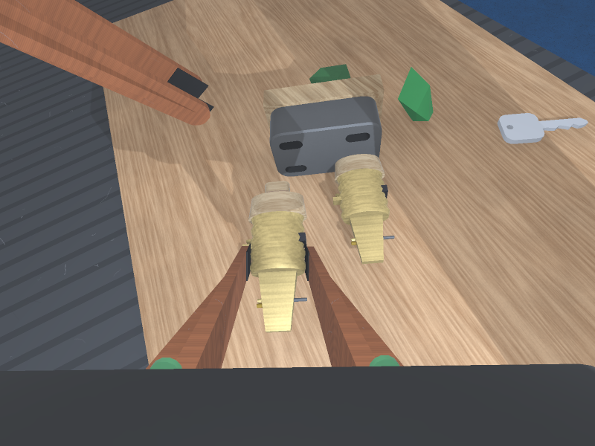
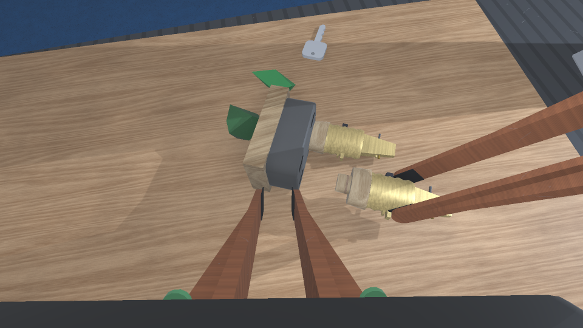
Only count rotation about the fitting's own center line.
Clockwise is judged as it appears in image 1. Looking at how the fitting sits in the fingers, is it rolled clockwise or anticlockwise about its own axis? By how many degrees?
anticlockwise, 8°
